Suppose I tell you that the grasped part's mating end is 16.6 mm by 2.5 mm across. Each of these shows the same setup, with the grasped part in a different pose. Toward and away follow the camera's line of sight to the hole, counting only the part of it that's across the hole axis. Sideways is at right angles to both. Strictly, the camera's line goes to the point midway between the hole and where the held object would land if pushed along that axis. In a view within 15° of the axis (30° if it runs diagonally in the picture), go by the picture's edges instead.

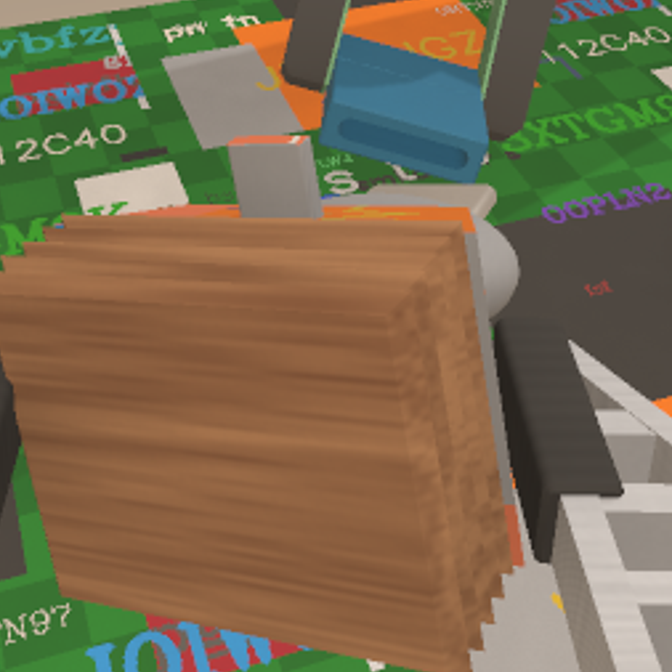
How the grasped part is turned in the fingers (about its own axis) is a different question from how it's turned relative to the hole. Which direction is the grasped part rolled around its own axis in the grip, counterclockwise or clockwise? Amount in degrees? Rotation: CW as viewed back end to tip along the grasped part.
Counterclockwise, 12°

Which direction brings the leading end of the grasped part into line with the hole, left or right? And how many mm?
Left, 4 mm

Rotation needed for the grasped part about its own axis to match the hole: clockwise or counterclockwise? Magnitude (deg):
Clockwise, 27°

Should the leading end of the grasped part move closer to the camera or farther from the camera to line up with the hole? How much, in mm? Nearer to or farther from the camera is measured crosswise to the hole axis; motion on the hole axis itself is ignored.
Closer, 3 mm
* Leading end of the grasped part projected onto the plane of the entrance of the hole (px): [431, 166]
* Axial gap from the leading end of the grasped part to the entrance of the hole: 7 mm

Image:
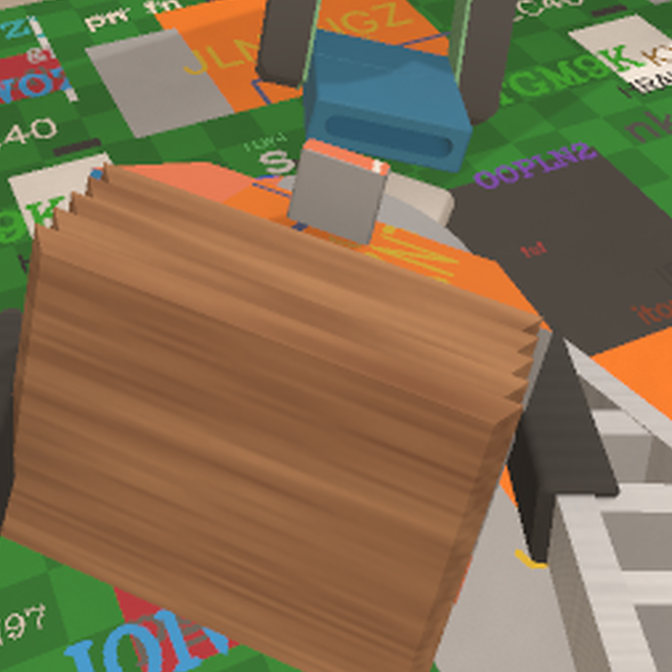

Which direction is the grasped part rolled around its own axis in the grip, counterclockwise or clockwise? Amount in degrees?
Clockwise, 11°

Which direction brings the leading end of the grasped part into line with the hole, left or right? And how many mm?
Right, 1 mm

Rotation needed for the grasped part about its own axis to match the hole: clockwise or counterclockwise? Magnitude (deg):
Clockwise, 2°

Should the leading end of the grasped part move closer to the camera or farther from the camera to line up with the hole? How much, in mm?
Closer, 2 mm
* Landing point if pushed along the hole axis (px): [385, 149]
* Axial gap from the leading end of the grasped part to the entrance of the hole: 8 mm

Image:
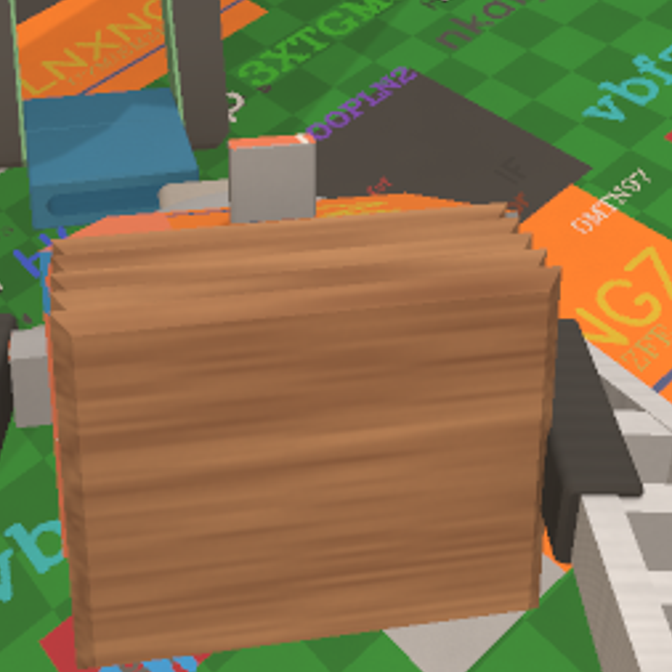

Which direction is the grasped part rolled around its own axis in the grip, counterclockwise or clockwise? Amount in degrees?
Counterclockwise, 1°

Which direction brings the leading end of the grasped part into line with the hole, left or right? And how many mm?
Left, 13 mm

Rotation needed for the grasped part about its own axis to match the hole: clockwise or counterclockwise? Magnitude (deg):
0°
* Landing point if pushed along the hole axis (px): [222, 185]
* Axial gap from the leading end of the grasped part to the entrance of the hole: 1 mm

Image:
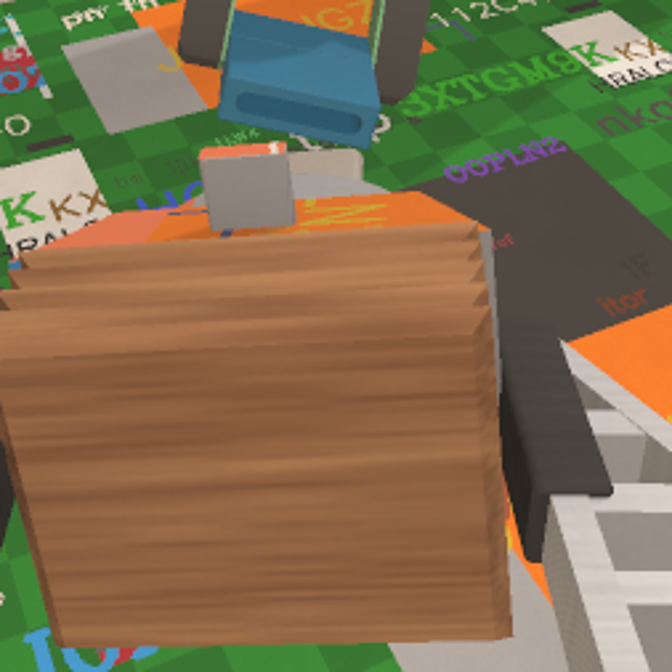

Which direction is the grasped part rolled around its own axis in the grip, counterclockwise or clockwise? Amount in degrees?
Counterclockwise, 8°

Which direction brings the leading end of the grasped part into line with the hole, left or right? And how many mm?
0 mm

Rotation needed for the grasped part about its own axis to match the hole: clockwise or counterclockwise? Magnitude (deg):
Clockwise, 20°

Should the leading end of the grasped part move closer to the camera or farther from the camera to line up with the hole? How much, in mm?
Closer, 2 mm
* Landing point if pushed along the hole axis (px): [296, 125]
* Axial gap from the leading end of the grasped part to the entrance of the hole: 10 mm

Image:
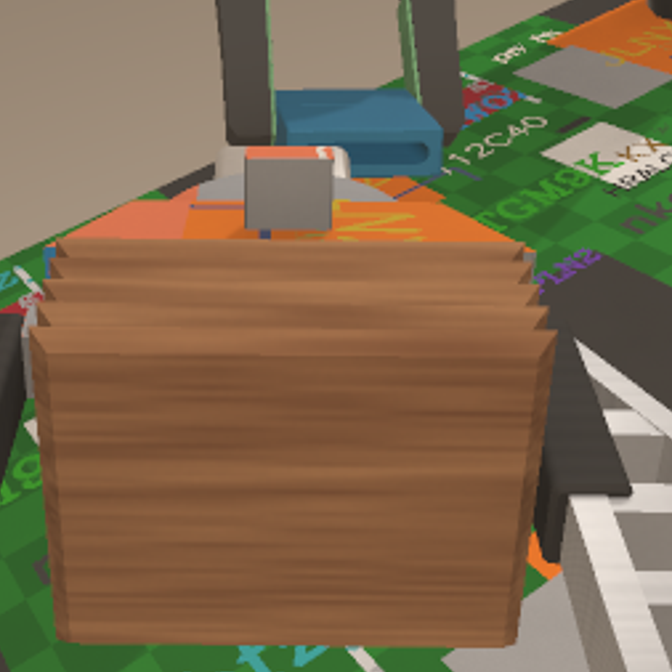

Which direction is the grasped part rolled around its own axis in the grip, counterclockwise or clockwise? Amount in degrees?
0°

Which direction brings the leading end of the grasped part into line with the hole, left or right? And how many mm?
Right, 10 mm

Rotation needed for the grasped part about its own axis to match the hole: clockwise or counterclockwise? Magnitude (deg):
Clockwise, 1°

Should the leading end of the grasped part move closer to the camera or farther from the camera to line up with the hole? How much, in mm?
Farther, 7 mm
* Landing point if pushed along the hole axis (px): [276, 138]
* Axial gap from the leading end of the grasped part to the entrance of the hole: 8 mm
